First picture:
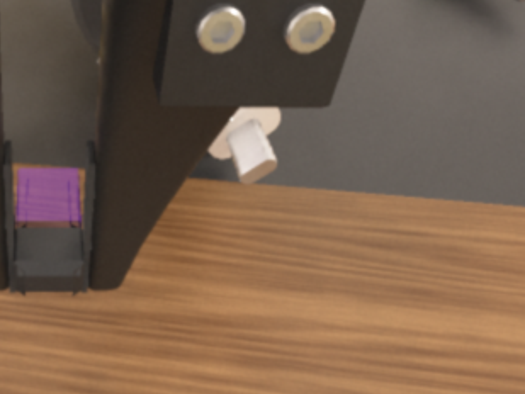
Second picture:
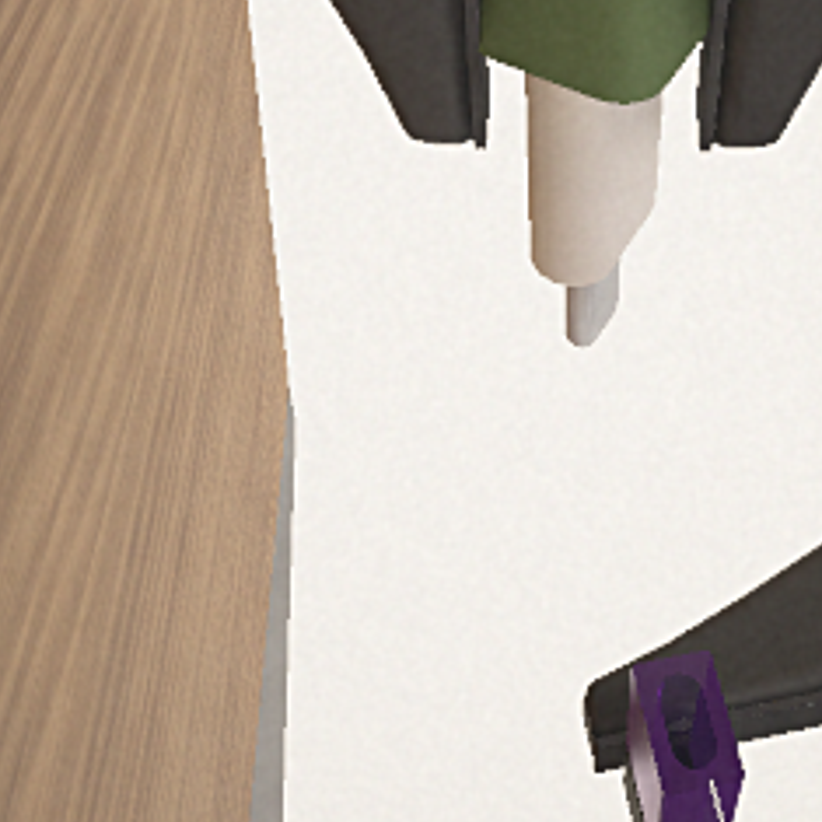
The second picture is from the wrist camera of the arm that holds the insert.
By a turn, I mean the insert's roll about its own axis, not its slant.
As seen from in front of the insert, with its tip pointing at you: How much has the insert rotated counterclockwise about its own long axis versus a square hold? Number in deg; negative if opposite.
+28
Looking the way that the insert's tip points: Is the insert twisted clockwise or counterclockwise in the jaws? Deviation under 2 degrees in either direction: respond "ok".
Clockwise
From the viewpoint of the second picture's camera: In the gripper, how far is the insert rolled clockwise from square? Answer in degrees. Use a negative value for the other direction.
+28
